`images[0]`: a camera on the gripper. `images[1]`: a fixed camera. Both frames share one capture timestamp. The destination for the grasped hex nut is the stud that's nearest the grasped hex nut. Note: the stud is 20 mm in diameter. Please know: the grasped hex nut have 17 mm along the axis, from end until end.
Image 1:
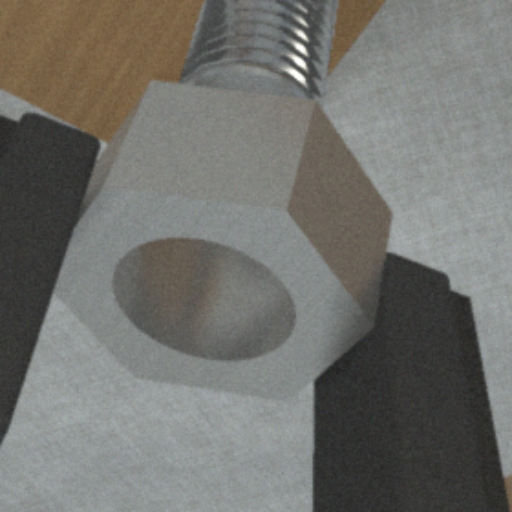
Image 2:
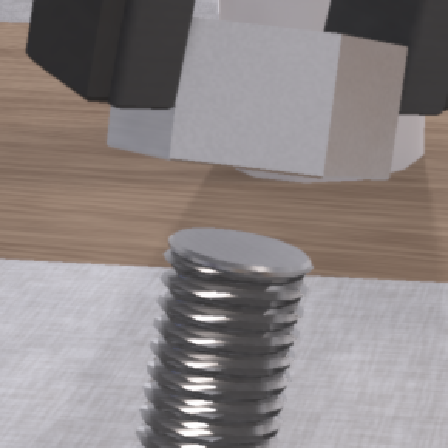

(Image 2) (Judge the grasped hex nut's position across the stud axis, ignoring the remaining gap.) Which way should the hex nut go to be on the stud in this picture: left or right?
right

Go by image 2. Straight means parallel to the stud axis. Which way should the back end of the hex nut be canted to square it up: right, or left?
It should be canted right.

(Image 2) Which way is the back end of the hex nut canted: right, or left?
It's canted left.

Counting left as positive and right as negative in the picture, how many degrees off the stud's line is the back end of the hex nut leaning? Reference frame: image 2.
3°

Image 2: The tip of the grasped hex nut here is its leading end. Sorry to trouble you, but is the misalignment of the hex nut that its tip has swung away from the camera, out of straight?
No

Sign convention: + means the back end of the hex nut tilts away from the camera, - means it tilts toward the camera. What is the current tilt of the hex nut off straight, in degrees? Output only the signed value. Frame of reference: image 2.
+8
